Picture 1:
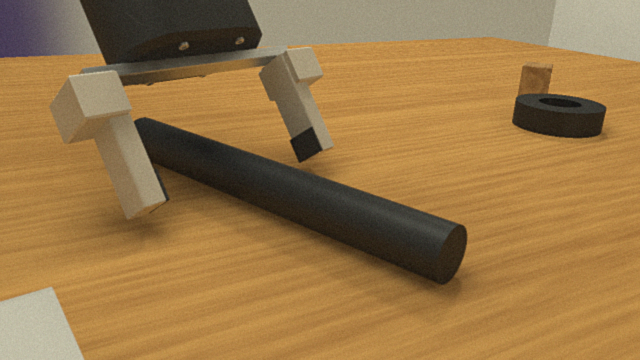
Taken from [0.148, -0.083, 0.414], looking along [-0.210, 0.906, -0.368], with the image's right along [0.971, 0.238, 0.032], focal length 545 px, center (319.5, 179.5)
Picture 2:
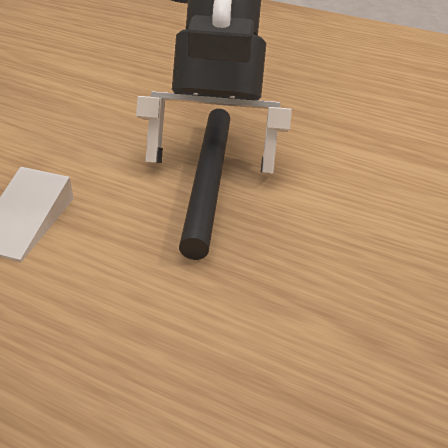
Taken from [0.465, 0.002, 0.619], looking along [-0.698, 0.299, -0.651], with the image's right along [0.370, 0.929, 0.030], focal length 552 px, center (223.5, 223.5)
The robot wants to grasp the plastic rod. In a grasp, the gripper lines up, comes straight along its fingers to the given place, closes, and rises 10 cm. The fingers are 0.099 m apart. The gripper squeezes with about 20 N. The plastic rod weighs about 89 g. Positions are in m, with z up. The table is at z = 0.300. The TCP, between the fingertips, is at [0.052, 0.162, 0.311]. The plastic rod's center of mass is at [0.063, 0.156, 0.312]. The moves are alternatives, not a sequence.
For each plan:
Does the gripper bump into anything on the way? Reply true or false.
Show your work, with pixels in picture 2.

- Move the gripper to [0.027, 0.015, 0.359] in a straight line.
Path of the gripper's tip: [209, 167] to [41, 138]
Height above the table: 0.011 m to 0.059 m
After 0.043 m, a finger hits the plastic rod at [220, 164].
Answer: true

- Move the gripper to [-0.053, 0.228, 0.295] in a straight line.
Path of the gripper's tip: [209, 167] to [231, 119]
Height above the table: 0.011 m to -0.005 m
After 0.036 m, a finger hits the table at [170, 148].
Answer: true
